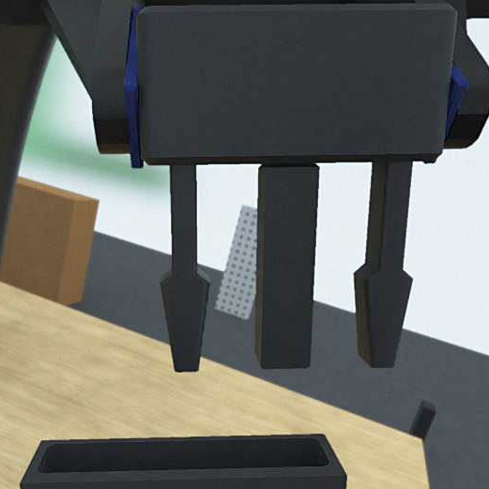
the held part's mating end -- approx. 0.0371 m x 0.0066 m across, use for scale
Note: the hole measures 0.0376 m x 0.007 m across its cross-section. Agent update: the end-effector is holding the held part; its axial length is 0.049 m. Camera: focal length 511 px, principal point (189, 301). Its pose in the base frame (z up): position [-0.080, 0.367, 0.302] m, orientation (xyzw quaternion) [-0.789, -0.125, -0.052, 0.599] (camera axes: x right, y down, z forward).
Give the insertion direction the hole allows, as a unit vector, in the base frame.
[0.25, 0.00, -0.97]
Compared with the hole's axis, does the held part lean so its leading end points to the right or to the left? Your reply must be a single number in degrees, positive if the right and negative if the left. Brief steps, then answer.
Leading end at (281, 362)
30 mm back along its center line: (287, 163)
If it were straight, that would be at (287, 163)
The difference has a component of 0.0 px to the right
At about 7.16 px/mm, that's 0.0 / 7.16 = 0.0 mm
Its back end leans asin(0.0 / 30) = 0° that way
Final answer: 0
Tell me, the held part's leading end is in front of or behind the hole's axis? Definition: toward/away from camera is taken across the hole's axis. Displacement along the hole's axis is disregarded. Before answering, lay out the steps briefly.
Leading end at (281, 362), hole at (183, 454)
Gap along the axis ≈ 7.4 mm
Pushed straight in, it lands at (279, 405)
Its miss has a component of 51.7 px away from the viewer
Scale that way ≈ 3.34 px/mm
Offset = 51.7 / 3.34 = 15.5 mm
Final answer: behind
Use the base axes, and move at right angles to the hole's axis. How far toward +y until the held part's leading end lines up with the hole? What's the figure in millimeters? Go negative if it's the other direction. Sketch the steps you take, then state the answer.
Move to the right ≈ -13.8 mm, along [0.97, 0.04, 0.25]
Move away from the viewer ≈ -15.5 mm, along [-0.04, 1.00, -0.01]
y: -13.8 × 0.04 + -15.5 × 1.0 = -16.1 mm
Final answer: -16.1
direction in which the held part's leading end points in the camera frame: [0.01, 0.97, 0.25]
